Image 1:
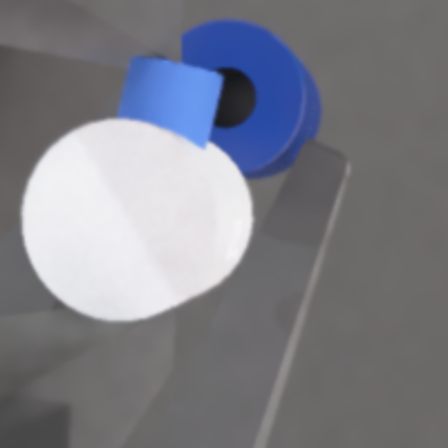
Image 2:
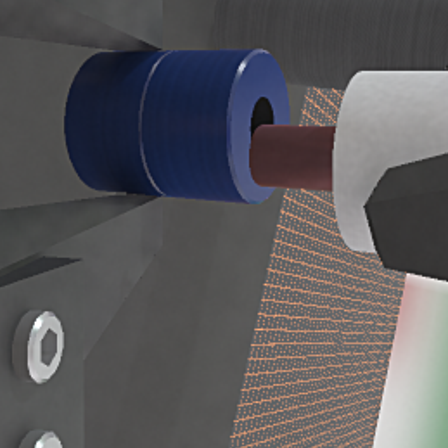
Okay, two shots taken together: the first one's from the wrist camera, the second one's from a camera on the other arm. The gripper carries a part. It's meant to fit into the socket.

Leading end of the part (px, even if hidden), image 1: (189, 213)
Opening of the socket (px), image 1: (225, 97)
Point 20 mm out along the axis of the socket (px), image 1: (194, 81)
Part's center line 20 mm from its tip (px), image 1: (149, 217)
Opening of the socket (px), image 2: (262, 126)
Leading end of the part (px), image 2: (260, 155)
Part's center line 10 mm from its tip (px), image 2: (352, 160)
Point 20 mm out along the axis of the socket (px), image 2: (426, 132)
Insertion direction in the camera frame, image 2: [-0.86, -0.03, 0.52]
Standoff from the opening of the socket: 6 mm
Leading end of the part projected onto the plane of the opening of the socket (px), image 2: (211, 152)
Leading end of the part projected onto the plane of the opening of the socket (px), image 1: (198, 212)

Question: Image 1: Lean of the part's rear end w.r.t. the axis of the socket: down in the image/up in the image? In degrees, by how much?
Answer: 0°

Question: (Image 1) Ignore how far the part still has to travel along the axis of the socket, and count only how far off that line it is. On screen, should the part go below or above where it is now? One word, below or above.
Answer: above

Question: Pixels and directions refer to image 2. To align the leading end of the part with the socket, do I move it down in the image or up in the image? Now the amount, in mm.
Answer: Up, 3 mm

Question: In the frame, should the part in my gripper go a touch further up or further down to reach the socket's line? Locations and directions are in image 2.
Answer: up
